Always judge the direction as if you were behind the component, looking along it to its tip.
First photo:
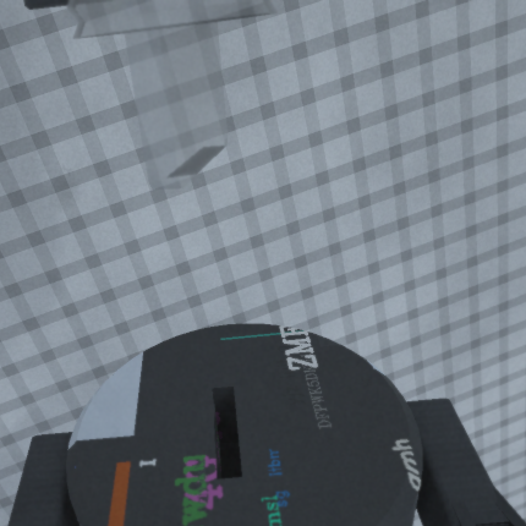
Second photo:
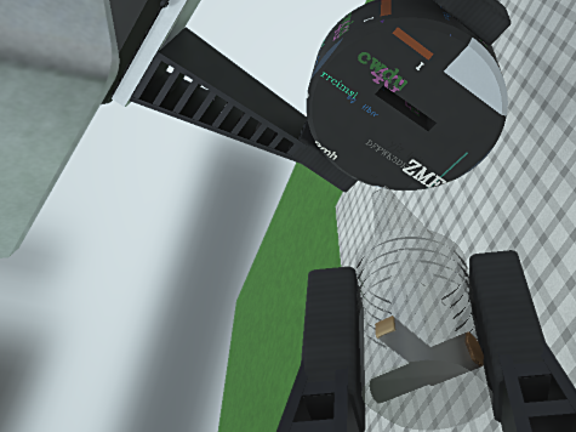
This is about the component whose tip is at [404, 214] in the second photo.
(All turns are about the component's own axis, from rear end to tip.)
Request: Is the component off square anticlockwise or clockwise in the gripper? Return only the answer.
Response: anticlockwise
